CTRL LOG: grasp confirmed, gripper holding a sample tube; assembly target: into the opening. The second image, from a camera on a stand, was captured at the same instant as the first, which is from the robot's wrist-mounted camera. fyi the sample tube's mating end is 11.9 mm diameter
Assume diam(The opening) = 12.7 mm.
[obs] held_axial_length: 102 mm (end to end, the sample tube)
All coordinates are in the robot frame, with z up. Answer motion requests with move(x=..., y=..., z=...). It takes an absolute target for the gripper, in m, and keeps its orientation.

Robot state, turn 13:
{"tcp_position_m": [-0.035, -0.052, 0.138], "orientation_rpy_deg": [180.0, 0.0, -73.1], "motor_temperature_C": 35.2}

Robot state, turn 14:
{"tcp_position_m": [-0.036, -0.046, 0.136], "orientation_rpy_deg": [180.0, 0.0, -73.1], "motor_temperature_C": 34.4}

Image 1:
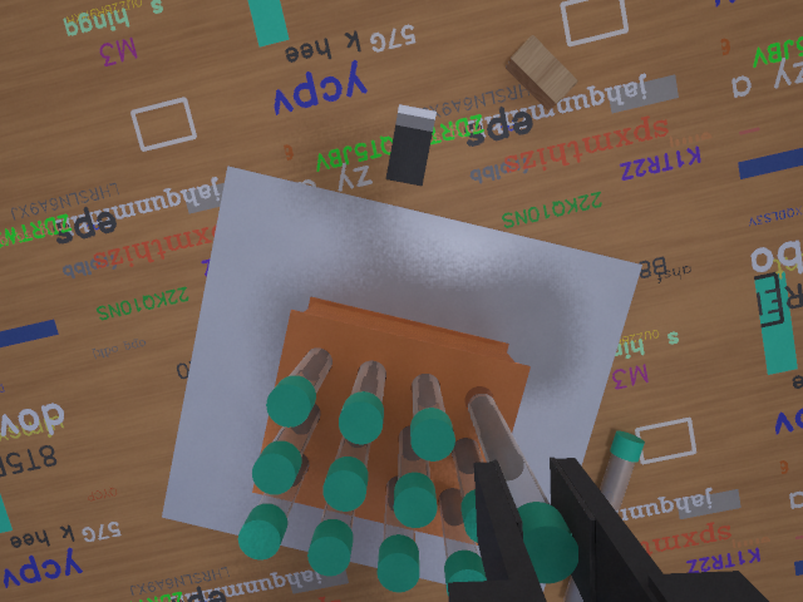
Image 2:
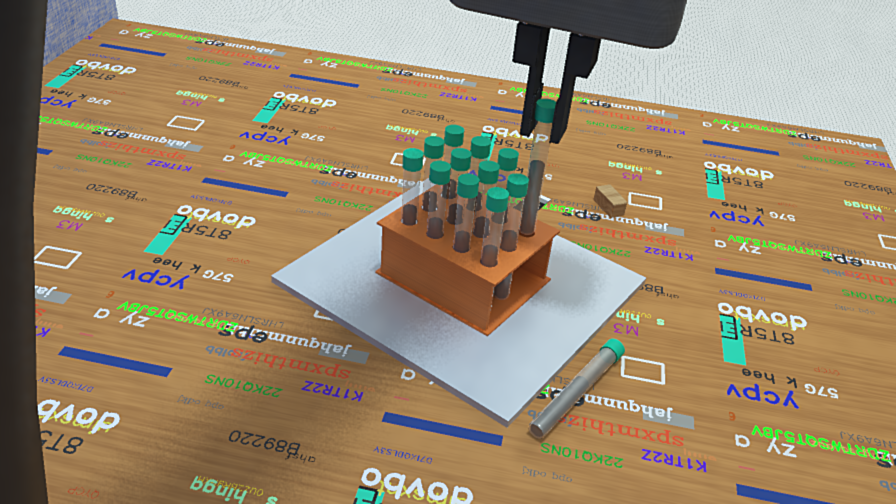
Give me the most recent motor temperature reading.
34.4 C
